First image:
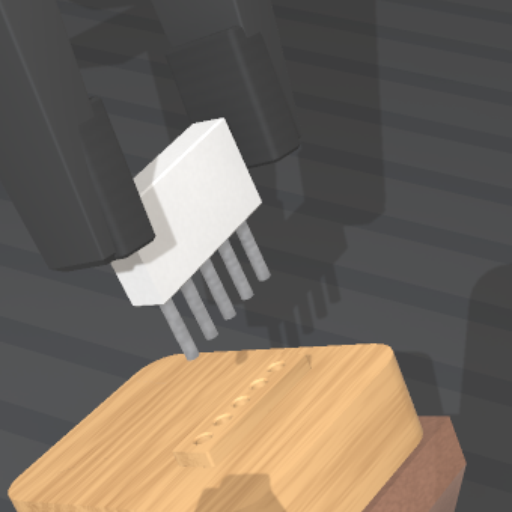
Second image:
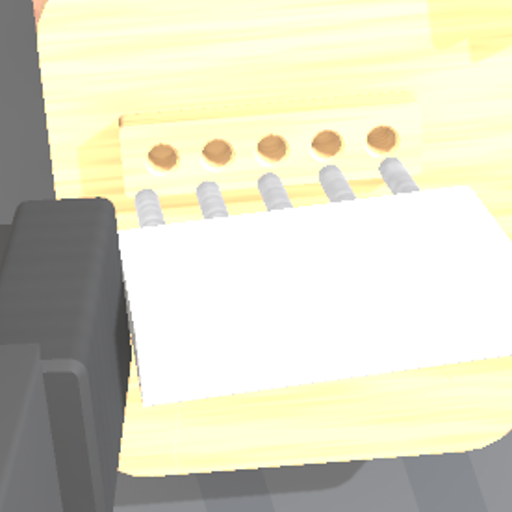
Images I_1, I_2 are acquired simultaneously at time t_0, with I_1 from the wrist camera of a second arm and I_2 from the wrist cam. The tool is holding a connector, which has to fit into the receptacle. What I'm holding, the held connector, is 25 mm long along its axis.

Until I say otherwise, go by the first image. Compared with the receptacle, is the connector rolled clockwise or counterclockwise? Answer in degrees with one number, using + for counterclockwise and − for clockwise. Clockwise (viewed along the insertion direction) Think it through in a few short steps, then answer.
Across its leading end, its midline runs from [189, 360] to [267, 273]
Matched to the receptacle, that would run from [189, 360] to [268, 273]
So it's rolled about 1° counterclockwise
Answer: 1
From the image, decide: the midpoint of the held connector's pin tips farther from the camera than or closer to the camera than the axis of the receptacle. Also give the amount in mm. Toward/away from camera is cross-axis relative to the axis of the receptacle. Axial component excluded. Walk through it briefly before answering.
The first image: leading end at [229, 315], receptacle at [240, 401]
The second image: leading end at [269, 183], receptacle at [271, 150]
Let g be the gap along the axis, d the offset away from the first image's camera, and s the offset to the right in the first image
s ≈ 3.7 mm
In the first image it looks 12.3 mm out along the axis: 0.92 g + 0.4 d = 12.3
In the second image it looks -0.8 mm across the axis (right is positive): -0.8 d - 0.6 s = -0.8
Solving: g = 14.1 mm, d = -1.8 mm
Answer: closer, 1.8 mm
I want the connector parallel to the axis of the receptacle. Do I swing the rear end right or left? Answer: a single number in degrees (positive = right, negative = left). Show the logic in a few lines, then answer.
Leading end at [229, 315]
20 mm back along its center line: [173, 199]
If it were straight, that would be at [177, 194]
The difference has a component of 5.9 px left
At about 7.08 px/mm, that's 5.9 / 7.08 = 0.8 mm
Its rear end leans asin(0.8 / 20) = 2° that way, so its leading end points right
Answer: 2
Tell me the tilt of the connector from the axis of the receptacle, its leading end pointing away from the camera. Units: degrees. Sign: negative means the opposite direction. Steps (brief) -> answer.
Leading end at [229, 315]
20 mm back along its center line: [173, 199]
If it were straight, that would be at [177, 194]
The difference has a component of 2.8 px closer to the camera
At about 1.72 px/mm, that's 2.8 / 1.72 = 1.6 mm
Its rear end leans asin(1.6 / 20) = 5° that way, so its leading end points farther from the camera
Answer: 5
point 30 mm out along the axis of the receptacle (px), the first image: [164, 227]
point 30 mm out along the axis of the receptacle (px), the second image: [312, 325]
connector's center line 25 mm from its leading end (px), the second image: [338, 339]
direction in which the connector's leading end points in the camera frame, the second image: [-0.10, -0.34, 0.93]
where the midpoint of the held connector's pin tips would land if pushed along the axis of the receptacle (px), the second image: [254, 114]
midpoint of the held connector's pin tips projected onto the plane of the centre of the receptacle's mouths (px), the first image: [264, 395]
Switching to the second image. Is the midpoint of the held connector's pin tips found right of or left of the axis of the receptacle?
left
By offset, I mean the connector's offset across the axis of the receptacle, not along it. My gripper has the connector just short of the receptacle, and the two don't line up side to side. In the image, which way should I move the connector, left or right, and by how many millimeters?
Right, 0.9 mm
